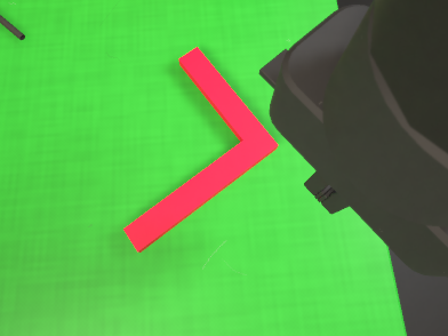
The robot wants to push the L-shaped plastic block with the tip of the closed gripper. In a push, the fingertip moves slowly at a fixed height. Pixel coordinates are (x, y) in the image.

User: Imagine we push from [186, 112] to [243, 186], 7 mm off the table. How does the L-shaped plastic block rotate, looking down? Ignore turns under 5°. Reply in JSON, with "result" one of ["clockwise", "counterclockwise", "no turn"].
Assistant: {"result": "no turn"}
